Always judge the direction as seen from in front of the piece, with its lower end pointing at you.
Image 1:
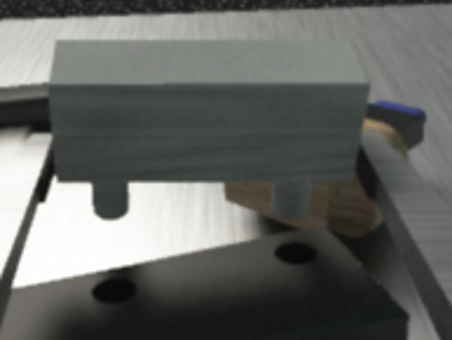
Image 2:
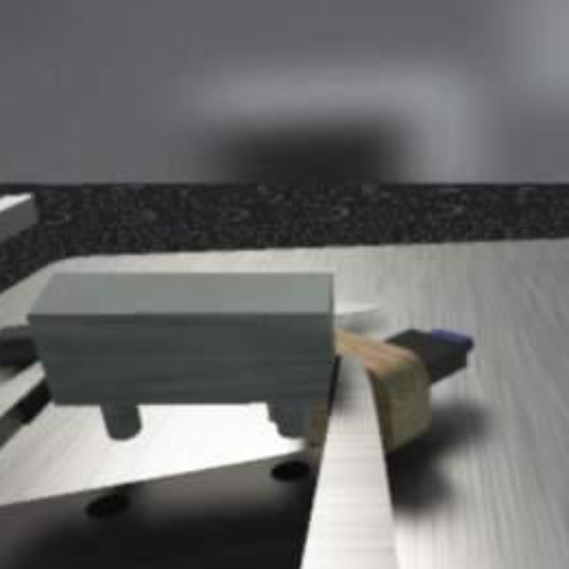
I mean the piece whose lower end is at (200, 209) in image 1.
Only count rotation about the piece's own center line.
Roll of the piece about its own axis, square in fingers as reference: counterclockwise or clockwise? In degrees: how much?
Clockwise, 1.8°
